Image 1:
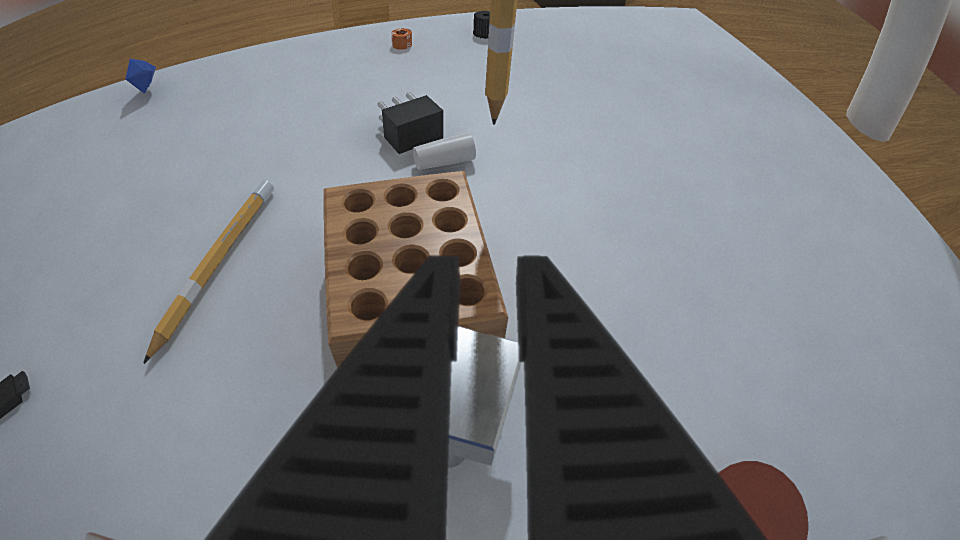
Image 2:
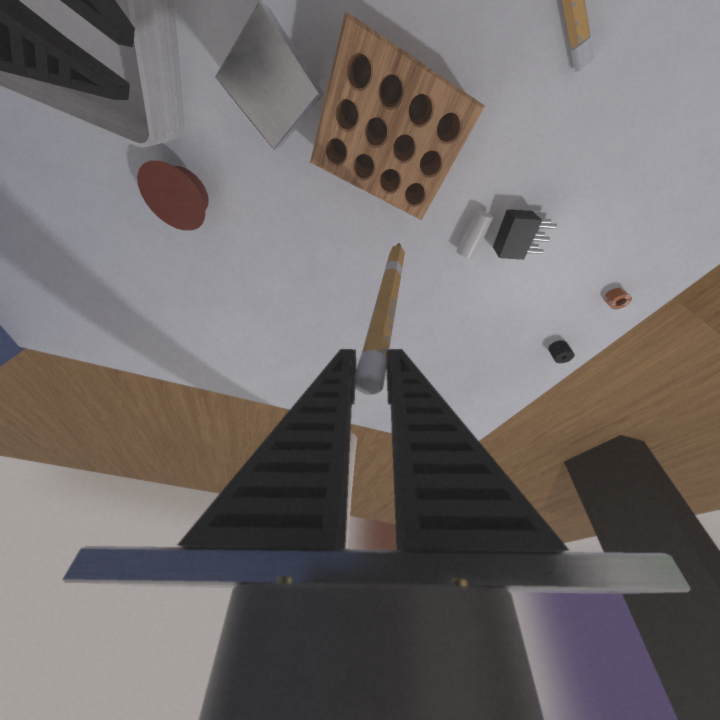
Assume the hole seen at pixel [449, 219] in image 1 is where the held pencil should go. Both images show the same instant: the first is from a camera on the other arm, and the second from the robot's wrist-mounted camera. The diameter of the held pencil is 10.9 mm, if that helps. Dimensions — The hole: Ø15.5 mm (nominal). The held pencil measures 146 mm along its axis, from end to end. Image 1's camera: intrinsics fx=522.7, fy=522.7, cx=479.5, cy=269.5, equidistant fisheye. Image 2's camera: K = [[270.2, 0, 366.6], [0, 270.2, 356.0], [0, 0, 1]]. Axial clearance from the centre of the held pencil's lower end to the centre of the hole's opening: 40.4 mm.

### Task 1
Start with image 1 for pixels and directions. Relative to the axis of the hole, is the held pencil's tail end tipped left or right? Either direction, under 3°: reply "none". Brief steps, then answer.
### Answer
Leading end at (493, 124)
50 mm back along its center line: (501, 36)
If it were straight, that would be at (501, 30)
The difference has a component of 0.0 px left
At about 2.37 px/mm, that's 0.0 / 2.37 = 0.0 mm
Its tail end leans asin(0.0 / 50) = 0° that way
So: none

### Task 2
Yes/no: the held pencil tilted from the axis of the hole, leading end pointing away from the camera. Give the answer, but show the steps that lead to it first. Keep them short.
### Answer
If it were straight, the held pencil would be seen about 55° from end-on
It's seen about 49° from end-on
Its tail end leans 55 - 49 = 6° toward the camera, so its leading end points away from the camera
So: yes

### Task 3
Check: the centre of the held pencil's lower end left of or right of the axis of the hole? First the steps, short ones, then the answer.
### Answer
Leading end at (493, 124), hole at (449, 219)
Gap along the axis ≈ 40.4 mm
Pushed straight in, it lands at (489, 185)
Its miss has a component of 37.8 px right
Scale that way ≈ 1.94 px/mm
Offset = 37.8 / 1.94 = 19.5 mm
So: right

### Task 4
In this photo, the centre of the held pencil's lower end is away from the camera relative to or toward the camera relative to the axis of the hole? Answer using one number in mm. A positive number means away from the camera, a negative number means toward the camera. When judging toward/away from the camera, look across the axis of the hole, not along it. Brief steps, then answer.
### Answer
Image 1: leading end at (493, 124), hole at (449, 219)
Image 2: leading end at (399, 243), hole at (389, 181)
Let g be the gap along the axis, d the offset away from image 1's camera, and s the offset to the right in image 1
s ≈ 19.5 mm
In image 1 it looks 46.4 mm out along the axis: 0.7 g + 0.71 d - 0.04 s = 46.4
In image 2 it looks 9.7 mm across the axis (right is positive): 0.81 d - 0.59 s = 9.7
Solving: g = 40.8 mm, d = 26.2 mm
So: 26.2
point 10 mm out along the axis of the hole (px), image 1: (449, 204)
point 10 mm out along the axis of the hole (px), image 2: (389, 184)
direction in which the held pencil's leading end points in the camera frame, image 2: [0.16, -0.65, 0.74]
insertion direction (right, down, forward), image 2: [0.07, -0.71, 0.70]
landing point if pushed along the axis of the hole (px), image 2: (398, 223)

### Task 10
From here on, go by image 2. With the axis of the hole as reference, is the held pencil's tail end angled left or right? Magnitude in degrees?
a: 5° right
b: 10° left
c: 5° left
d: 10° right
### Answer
c

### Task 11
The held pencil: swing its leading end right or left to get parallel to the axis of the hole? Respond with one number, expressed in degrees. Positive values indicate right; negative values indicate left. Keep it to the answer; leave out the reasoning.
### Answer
-5

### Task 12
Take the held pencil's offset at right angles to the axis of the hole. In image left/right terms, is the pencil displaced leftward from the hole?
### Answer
No

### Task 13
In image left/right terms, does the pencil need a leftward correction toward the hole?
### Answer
Yes

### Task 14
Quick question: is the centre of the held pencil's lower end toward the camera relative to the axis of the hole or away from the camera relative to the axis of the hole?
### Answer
away
